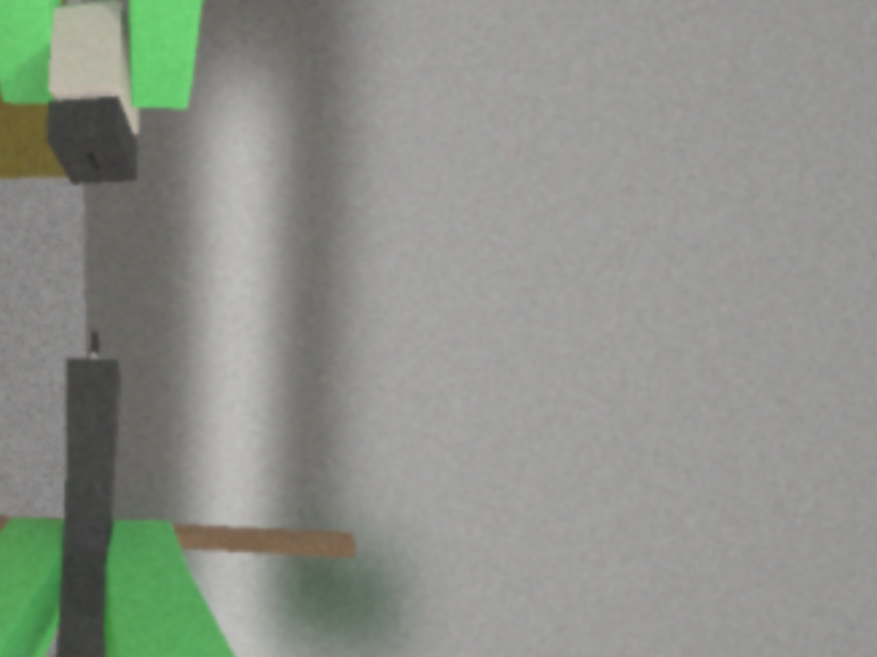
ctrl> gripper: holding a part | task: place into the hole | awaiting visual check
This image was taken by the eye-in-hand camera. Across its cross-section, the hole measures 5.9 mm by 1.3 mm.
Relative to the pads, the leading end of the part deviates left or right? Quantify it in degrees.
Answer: 0°
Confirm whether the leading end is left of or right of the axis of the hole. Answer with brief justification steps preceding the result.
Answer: Leading end at [95, 335], hole at [93, 161]
Gap along the axis ≈ 26.4 mm
Pushed straight in, it lands at [101, 175]
Its miss has a component of 8.1 px right
Scale that way ≈ 6.39 px/mm
Offset = 8.1 / 6.39 = 1.3 mm
So: right
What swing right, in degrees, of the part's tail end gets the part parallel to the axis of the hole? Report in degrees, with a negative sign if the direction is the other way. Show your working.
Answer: Leading end at [95, 335]
30 mm back along its center line: [88, 533]
If it were straight, that would be at [88, 533]
The difference has a component of 0.0 px left
At about 6.85 px/mm, that's 0.0 / 6.85 = 0.0 mm
Its tail end leans asin(0.0 / 30) = 0° that way
So: 0
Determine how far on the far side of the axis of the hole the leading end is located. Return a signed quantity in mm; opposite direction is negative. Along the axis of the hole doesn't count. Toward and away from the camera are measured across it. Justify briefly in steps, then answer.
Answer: Leading end at [95, 335], hole at [93, 161]
Gap along the axis ≈ 26.4 mm
Pushed straight in, it lands at [101, 175]
Its miss has a component of 13.8 px farther from the camera
Scale that way ≈ 2.82 px/mm
Offset = 13.8 / 2.82 = 4.9 mm
So: 4.9
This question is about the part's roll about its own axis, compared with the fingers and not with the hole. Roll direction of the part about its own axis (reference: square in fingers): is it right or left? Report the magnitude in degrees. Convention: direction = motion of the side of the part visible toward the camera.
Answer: Hard to tell from this view: probably between 5° left and 29° right. I'd look again from closer, or from another side.
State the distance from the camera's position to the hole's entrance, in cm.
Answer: 15.2 cm
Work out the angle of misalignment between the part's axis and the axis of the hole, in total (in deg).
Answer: 0
